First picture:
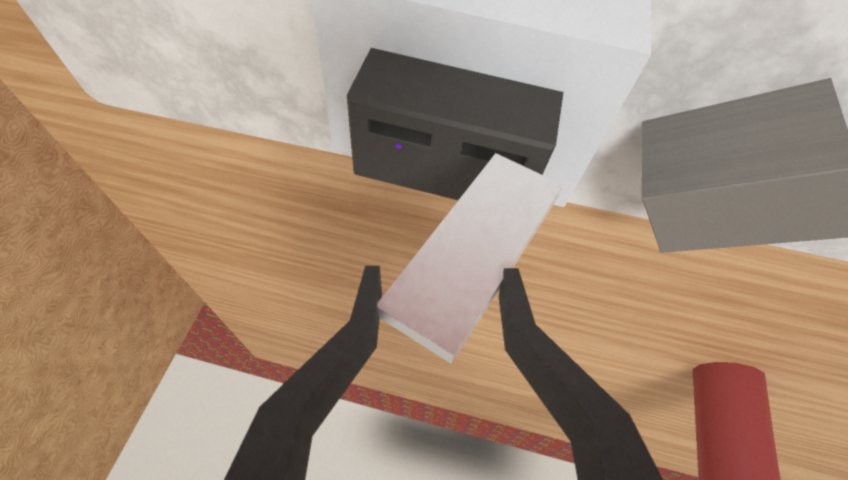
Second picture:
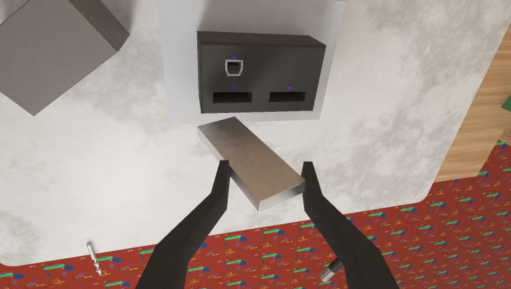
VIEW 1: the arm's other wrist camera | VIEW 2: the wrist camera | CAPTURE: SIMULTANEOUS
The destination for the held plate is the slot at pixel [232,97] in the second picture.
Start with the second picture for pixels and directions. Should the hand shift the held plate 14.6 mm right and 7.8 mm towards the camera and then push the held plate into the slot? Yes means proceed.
No. Swing the held plate's tail end 18° left and 6° towards the camera, pivoting on its tip. Turn it 4° clockwise, as seen from its tail end. Then make that move, and push it straight in.
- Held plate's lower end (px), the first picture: (526, 175)
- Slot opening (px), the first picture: (493, 156)
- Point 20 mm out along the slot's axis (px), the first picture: (483, 197)
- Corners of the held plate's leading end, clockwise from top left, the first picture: (496, 153), (563, 184), (557, 197), (493, 166)
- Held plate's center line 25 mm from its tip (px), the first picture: (491, 225)
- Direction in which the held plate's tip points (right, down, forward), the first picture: [0.55, -0.69, 0.47]
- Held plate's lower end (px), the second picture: (216, 125)
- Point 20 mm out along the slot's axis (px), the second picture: (238, 111)
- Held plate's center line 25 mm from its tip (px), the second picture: (236, 146)
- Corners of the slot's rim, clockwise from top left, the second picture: (213, 92), (252, 92), (251, 102), (213, 102)
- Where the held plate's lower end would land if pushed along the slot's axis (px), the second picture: (214, 114)
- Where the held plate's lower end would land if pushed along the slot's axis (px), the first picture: (532, 142)
